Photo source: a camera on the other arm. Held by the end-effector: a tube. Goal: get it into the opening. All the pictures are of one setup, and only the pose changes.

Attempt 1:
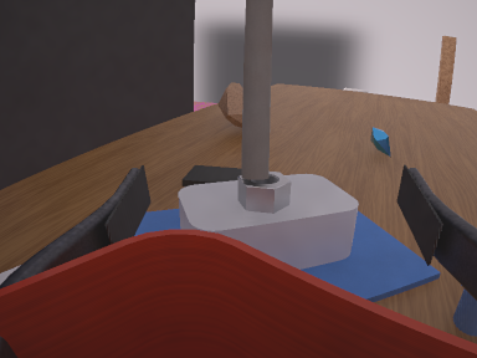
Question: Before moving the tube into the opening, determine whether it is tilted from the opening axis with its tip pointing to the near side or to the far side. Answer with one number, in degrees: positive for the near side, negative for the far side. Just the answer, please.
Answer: 13
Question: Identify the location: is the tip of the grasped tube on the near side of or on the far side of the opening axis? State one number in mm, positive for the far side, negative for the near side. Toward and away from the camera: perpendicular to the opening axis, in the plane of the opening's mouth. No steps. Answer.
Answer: -3.4
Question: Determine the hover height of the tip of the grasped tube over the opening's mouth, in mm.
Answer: 1.6

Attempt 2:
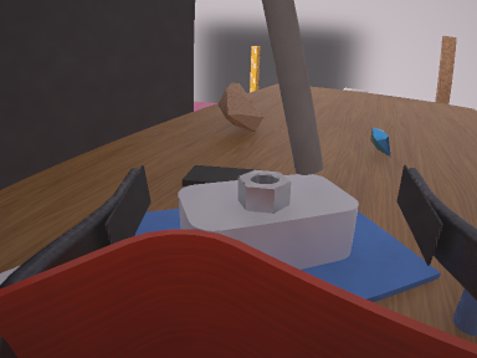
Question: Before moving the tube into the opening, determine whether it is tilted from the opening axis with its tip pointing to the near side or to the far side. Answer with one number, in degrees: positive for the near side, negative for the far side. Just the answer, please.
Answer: -3
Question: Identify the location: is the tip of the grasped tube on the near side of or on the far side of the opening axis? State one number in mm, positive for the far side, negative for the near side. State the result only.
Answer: -7.5
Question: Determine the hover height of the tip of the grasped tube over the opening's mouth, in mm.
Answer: 8.9

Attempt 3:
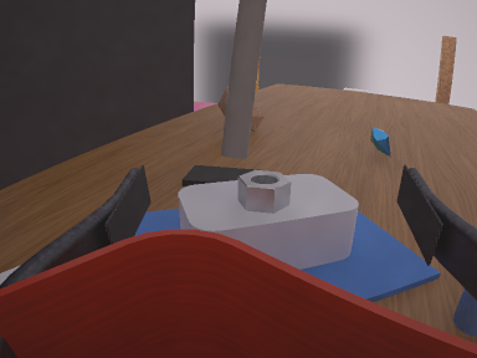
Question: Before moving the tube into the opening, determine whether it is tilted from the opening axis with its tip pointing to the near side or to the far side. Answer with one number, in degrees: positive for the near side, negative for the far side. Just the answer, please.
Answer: 7
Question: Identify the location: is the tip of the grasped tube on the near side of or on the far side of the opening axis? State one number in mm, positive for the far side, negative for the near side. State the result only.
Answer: 3.9
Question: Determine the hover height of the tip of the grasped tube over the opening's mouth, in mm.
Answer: 9.9
